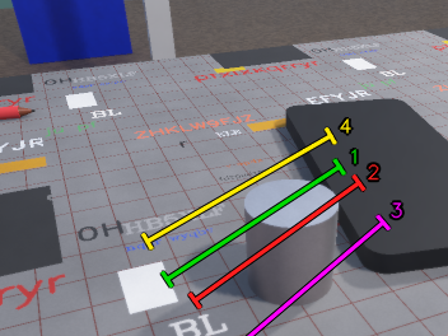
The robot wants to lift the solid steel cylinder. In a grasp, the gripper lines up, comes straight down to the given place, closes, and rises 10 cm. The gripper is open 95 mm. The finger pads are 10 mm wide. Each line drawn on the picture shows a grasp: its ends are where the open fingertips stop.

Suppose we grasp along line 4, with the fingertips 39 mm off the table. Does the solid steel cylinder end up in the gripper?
No.
